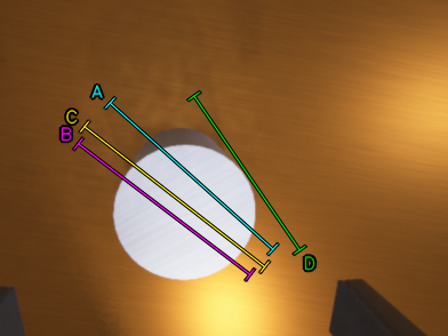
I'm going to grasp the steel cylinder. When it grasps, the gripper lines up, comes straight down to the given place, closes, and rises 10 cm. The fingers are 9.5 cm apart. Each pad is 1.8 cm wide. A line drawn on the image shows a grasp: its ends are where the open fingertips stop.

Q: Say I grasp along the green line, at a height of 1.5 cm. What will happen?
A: A finger catches its edge, and pushes it aside.
